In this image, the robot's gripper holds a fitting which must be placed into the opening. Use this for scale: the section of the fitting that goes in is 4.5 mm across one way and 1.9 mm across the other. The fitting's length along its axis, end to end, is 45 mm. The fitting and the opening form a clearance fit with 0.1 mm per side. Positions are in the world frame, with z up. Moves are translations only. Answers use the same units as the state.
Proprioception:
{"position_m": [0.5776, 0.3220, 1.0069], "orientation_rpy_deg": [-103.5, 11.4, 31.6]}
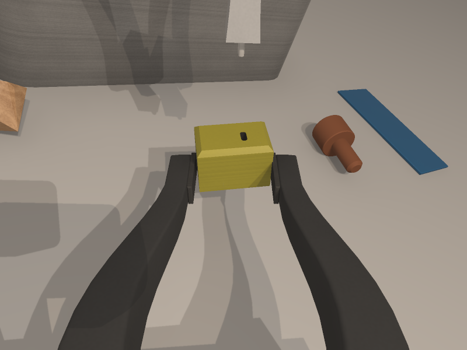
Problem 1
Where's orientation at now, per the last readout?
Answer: [-103.5, 11.4, 31.6]
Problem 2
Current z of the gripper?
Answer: 1.0069
